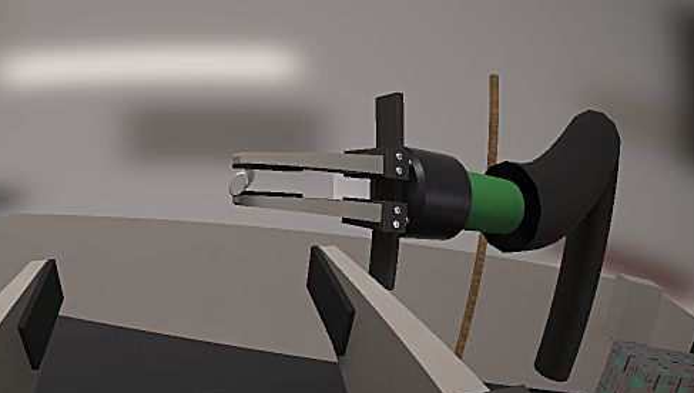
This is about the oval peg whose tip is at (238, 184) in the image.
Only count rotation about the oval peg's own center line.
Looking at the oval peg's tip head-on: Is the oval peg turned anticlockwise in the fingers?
no

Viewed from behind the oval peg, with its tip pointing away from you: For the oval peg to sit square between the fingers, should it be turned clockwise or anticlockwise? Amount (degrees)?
clockwise, 26°

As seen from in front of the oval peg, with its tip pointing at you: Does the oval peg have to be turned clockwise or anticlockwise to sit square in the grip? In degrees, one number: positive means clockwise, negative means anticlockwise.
-26
